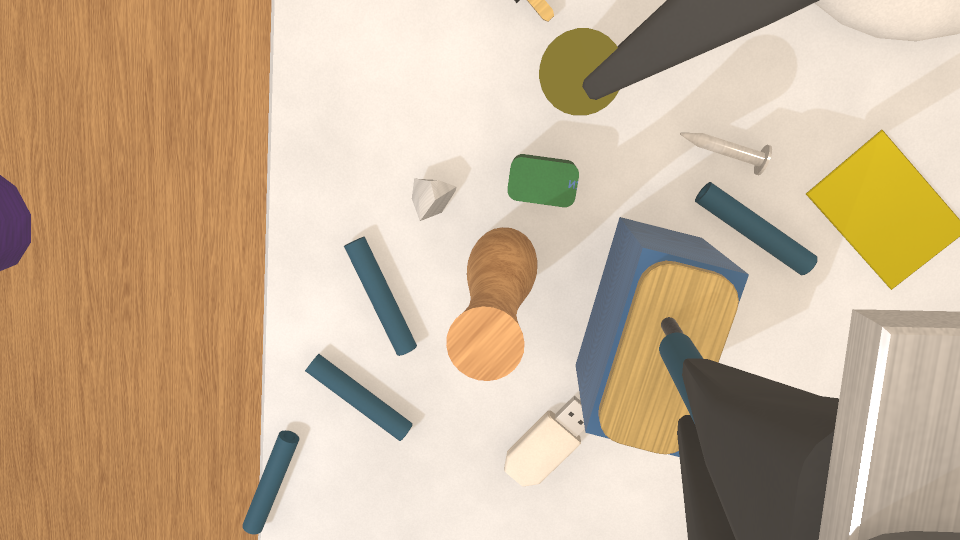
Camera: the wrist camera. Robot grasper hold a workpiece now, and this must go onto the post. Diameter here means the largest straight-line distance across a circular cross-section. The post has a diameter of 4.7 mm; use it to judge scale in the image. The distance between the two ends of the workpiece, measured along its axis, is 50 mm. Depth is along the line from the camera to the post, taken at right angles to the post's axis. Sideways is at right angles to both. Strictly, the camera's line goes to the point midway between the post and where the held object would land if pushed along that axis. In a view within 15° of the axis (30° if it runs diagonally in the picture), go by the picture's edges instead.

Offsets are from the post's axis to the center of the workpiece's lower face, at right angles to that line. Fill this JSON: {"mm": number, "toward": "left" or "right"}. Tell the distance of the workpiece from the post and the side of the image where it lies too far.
{"mm": 1.6, "toward": "left"}
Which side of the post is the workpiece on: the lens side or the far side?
the lens side
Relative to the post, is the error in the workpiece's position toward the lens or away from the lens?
Toward the lens
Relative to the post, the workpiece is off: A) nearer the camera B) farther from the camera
A
